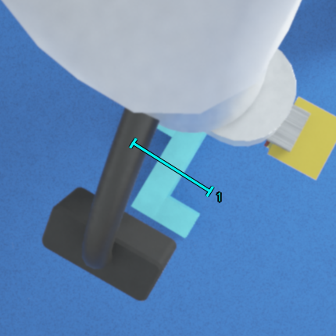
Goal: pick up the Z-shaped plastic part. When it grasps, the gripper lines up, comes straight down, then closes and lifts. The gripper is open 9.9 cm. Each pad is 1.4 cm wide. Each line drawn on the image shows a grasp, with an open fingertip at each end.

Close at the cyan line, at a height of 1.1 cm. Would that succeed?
Yes.
